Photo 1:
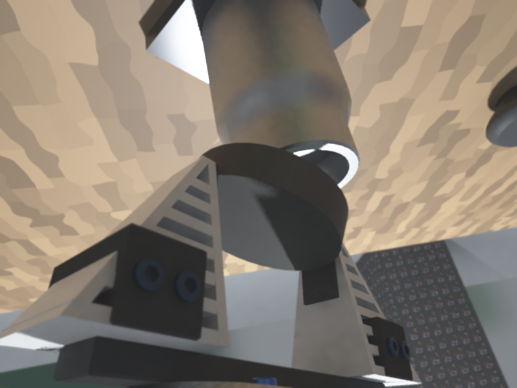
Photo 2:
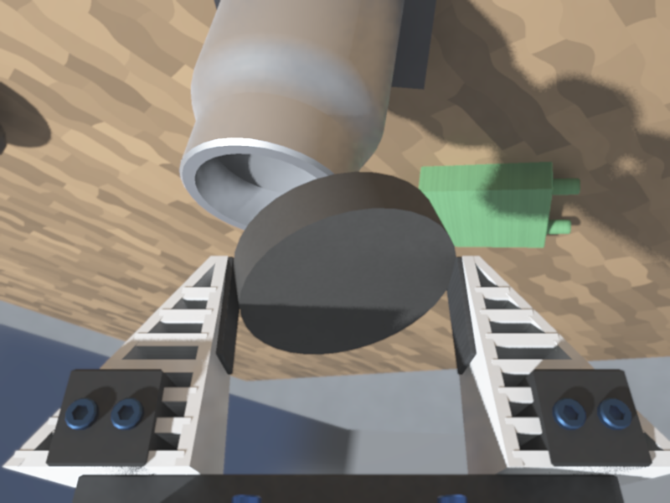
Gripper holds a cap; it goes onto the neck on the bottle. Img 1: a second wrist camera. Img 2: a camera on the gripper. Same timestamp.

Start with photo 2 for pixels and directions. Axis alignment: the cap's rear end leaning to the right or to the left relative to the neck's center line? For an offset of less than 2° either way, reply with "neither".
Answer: right

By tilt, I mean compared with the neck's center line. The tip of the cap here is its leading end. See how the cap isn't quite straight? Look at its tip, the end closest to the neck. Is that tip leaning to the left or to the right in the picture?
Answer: Left

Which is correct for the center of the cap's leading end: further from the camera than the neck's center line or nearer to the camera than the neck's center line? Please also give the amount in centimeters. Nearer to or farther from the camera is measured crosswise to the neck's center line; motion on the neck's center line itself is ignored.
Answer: 0.46 cm nearer

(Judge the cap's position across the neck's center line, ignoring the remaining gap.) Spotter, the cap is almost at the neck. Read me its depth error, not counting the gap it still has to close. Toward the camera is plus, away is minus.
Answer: +4.6 mm

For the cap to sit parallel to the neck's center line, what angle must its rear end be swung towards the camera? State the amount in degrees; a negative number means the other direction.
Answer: -21

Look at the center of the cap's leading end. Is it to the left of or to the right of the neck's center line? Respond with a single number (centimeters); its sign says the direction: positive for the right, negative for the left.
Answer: 2.10

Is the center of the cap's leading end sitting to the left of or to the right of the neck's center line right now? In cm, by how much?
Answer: 2.10 cm right
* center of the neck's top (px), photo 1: (300, 179)
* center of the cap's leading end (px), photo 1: (268, 198)
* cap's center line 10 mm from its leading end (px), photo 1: (259, 224)
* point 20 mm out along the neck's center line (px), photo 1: (313, 227)
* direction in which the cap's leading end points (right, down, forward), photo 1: [0.30, -0.79, 0.54]
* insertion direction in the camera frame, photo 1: [-0.18, -0.87, 0.46]
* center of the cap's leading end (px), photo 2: (338, 254)
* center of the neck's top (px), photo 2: (266, 198)
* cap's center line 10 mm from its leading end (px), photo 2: (348, 285)
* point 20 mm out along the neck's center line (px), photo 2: (248, 266)
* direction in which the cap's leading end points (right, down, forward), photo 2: [-0.24, -0.72, 0.65]
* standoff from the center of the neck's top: 1.36 cm
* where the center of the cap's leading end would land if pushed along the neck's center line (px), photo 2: (346, 208)
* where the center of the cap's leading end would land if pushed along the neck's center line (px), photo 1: (260, 163)

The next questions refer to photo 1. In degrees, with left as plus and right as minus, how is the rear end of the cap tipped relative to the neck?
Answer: +26°

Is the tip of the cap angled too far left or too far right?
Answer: Too far right
